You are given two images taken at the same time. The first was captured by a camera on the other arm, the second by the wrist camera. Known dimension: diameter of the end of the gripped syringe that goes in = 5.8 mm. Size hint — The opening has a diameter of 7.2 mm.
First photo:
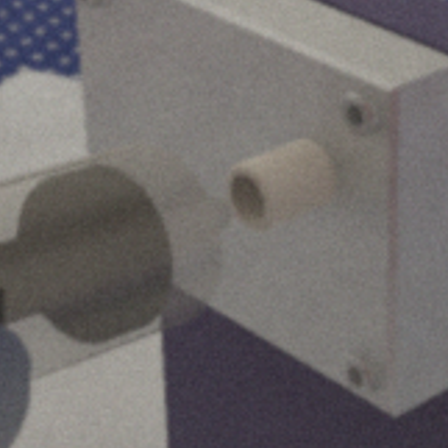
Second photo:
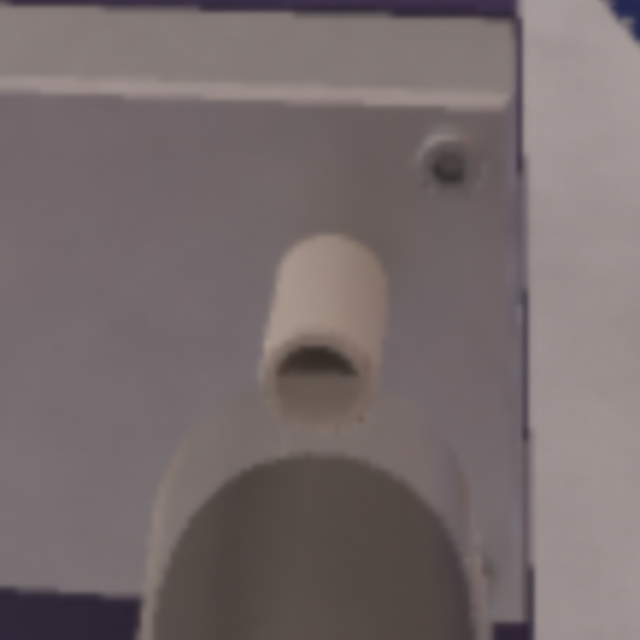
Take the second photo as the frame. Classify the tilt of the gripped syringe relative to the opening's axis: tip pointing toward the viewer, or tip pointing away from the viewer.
Away
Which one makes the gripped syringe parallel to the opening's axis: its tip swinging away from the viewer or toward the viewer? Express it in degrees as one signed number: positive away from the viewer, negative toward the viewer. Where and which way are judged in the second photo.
-10
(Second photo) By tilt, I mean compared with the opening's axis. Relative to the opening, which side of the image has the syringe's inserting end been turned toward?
Left
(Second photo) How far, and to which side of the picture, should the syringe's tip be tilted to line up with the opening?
6° to the right
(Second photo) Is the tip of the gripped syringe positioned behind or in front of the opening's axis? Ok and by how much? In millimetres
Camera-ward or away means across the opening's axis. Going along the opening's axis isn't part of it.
0.0 mm
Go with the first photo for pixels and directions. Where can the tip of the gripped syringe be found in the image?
[219, 212]
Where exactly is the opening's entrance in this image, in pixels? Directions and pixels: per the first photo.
[247, 199]
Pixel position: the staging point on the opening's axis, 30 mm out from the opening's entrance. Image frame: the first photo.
[61, 275]
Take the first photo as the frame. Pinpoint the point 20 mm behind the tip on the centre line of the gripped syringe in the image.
[108, 249]
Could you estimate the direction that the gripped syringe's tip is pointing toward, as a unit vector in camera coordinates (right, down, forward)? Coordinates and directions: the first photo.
[0.59, -0.20, 0.79]
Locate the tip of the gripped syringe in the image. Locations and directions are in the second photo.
[313, 432]
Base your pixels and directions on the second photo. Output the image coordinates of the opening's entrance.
[317, 384]
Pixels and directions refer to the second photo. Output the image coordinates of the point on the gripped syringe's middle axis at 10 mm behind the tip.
[314, 516]
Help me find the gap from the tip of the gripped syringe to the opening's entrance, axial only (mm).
5.1 mm
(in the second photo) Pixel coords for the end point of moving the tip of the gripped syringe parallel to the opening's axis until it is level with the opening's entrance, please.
[321, 385]
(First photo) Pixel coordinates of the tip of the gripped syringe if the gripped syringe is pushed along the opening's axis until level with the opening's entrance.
[248, 200]
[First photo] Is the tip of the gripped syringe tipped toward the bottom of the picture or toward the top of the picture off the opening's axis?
Down
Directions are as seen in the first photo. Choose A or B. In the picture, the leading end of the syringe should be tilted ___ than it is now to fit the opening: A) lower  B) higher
B
